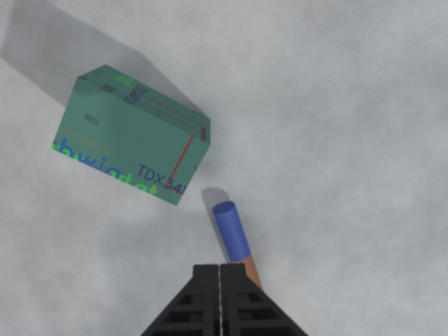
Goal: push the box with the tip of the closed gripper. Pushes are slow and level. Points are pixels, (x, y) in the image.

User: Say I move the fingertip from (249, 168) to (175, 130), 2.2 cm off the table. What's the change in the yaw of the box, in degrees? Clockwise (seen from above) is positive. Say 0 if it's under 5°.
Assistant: -9
